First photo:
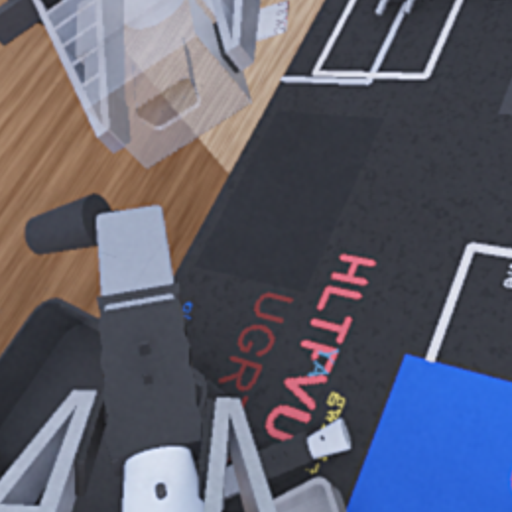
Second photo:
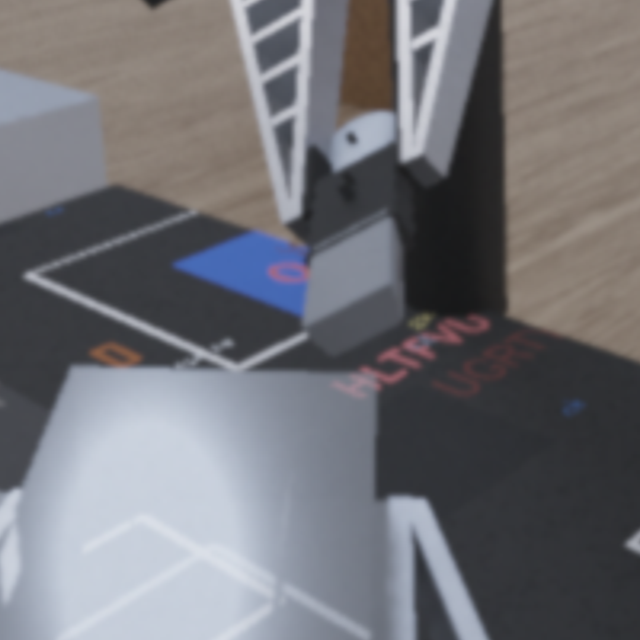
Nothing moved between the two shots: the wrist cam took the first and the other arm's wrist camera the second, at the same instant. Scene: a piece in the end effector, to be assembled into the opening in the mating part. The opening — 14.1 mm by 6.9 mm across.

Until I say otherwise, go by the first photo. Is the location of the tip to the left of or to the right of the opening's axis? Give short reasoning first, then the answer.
Tip at (130, 219), opening at (169, 105)
Gap along the axis ≈ 27.6 mm
Pushed straight in, it lands at (125, 135)
Its miss has a component of 46.5 px left
Scale that way ≈ 4.64 px/mm
Offset = 46.5 / 4.64 = 10.0 mm
So: left
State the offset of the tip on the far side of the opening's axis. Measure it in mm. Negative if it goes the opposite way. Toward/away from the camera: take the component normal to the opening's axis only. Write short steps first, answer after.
The first photo: tip at (130, 219), opening at (169, 105)
The second photo: tip at (356, 323), opening at (226, 463)
Let g be the gap along the axis, d the offset away from the first photo's camera, and s the offset to the right in the first photo
s ≈ -10.0 mm
In the first photo it looks 20.5 mm out along the axis: 0.56 g + 0.83 d + 0.04 s = 20.5
In the second photo it looks 18.0 mm out along the axis: 0.6 g - 0.59 d - 0.54 s = 18.0
Solving: g = 27.5 mm, d = 6.6 mm
So: +6.6
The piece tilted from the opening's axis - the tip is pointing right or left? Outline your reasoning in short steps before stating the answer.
Tip at (130, 219)
50 mm back along its center line: (158, 460)
If it were straight, that would be at (142, 451)
The difference has a component of 14.1 px right
At about 7.05 px/mm, that's 14.1 / 7.05 = 2.0 mm
Its rear end leans asin(2.0 / 50) = 2° that way, so its tip points left
So: left
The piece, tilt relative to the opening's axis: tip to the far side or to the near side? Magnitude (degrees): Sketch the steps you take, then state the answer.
If it were straight, the piece would be seen about 41° from end-on
It's seen about 44° from end-on
Its rear end leans 44 - 41 = 3° to the far side, so its tip points to the near side
So: near side, 3°
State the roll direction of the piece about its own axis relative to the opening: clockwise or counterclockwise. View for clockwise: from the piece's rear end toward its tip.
clockwise
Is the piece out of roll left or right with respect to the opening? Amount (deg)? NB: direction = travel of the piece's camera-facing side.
right, 31°
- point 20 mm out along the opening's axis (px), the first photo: (177, 162)
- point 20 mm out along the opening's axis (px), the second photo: (247, 353)
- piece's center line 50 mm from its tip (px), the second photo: (363, 173)
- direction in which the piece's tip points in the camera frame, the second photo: [0.00, 0.27, -0.96]
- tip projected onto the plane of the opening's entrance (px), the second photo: (349, 468)
